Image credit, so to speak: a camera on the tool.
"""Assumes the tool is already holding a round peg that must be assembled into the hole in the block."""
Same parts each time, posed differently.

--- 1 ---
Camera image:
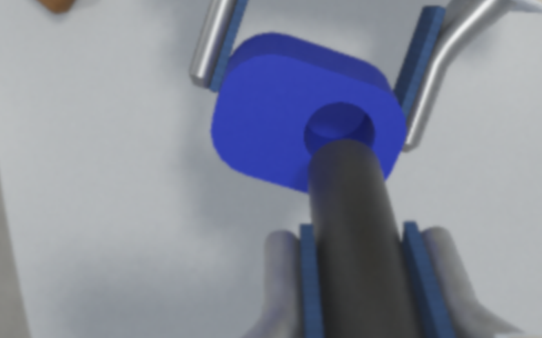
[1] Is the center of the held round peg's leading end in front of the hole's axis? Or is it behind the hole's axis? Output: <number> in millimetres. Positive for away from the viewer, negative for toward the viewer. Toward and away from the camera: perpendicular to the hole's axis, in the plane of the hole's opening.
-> 2.1
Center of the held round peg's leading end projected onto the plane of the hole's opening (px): (339, 147)
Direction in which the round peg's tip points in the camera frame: [-0.02, -0.56, 0.83]

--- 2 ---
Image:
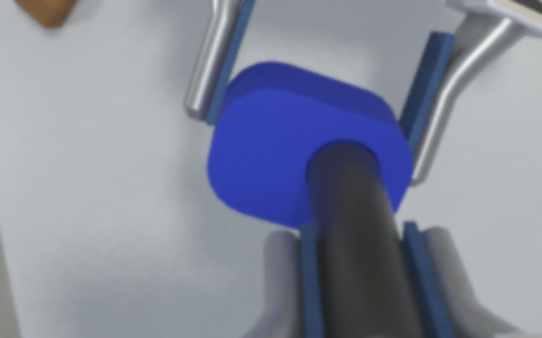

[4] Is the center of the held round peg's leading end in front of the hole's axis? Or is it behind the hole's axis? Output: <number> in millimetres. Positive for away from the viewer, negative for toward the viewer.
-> 0.0
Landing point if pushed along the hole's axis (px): (343, 173)
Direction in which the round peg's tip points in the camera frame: [-0.01, -0.52, 0.85]

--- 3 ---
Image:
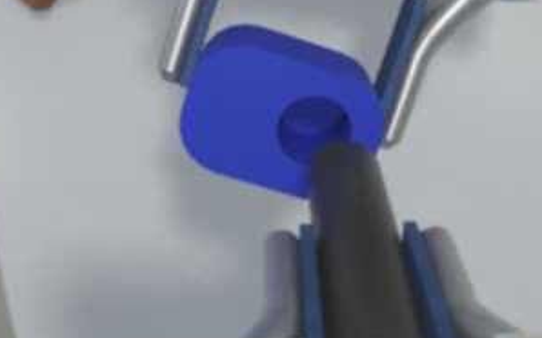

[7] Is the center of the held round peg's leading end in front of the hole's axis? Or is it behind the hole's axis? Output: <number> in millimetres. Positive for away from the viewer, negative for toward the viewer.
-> 5.9
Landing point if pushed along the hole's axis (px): (341, 160)
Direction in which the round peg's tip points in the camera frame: [-0.02, -0.55, 0.84]

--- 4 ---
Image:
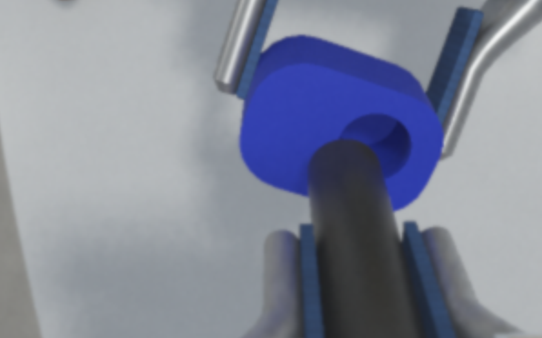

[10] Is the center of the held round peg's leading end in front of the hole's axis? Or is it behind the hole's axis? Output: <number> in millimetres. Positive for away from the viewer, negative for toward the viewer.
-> 0.9
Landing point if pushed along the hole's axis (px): (341, 160)
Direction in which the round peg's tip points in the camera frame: [-0.02, -0.56, 0.83]

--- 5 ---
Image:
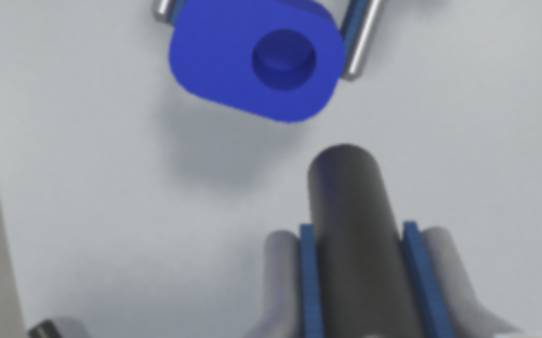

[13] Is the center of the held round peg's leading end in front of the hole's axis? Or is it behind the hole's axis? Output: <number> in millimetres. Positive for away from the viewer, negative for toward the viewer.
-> 12.6
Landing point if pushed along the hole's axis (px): (331, 116)
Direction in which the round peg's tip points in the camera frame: [-0.01, -0.52, 0.85]

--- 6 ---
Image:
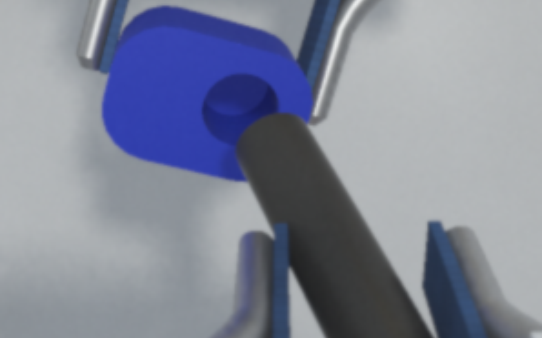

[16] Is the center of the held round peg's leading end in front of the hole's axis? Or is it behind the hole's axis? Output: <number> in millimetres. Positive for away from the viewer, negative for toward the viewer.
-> 2.9
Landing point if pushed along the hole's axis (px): (263, 121)
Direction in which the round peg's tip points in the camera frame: [-0.37, -0.75, 0.55]

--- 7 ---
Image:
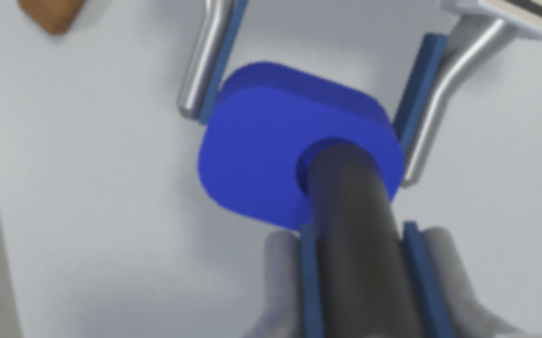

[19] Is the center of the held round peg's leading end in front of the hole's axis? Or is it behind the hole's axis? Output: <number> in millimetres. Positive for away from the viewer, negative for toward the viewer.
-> 0.4
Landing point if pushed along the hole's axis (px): (343, 173)
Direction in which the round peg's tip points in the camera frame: [-0.01, -0.52, 0.85]

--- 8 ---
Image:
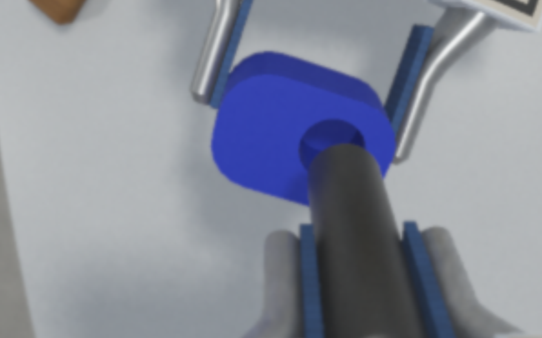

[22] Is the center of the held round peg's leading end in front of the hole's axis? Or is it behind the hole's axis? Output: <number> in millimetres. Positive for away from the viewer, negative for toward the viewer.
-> -1.9
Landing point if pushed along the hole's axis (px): (336, 139)
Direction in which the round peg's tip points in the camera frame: [-0.01, -0.52, 0.85]
